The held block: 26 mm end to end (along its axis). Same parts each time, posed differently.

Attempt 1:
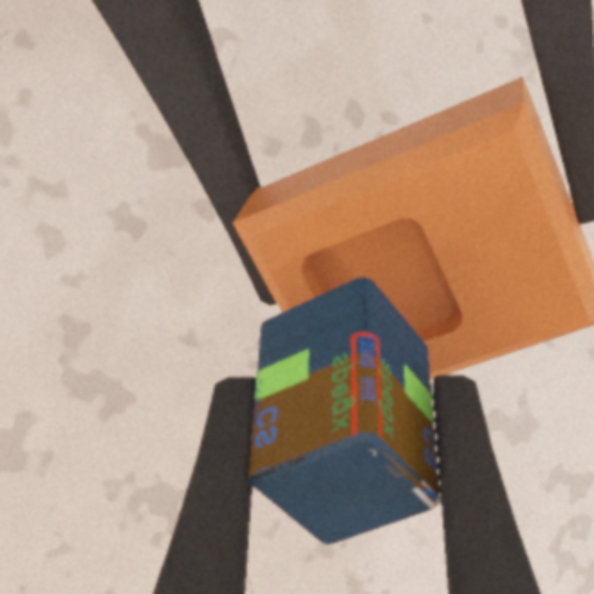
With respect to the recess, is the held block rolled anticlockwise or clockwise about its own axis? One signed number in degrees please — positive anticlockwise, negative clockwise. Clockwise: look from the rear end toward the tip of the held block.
5

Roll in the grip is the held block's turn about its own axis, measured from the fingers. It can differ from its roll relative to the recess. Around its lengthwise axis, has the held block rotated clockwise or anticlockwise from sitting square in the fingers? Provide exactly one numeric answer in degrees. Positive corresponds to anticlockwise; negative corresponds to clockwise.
32
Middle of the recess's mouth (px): (382, 293)
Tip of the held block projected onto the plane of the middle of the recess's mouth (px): (357, 295)

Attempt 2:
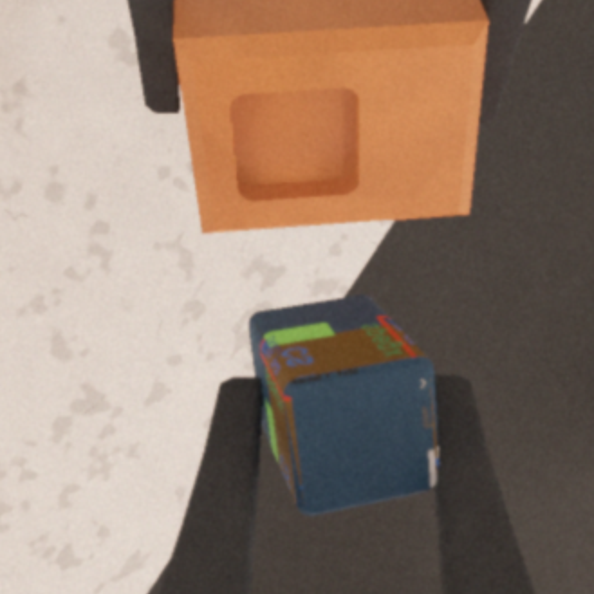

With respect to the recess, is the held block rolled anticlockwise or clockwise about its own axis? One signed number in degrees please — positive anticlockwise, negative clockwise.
0

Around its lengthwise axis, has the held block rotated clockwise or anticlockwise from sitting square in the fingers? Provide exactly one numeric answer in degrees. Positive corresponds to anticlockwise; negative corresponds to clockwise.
5
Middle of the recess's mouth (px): (297, 146)
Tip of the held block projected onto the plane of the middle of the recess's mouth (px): (297, 211)
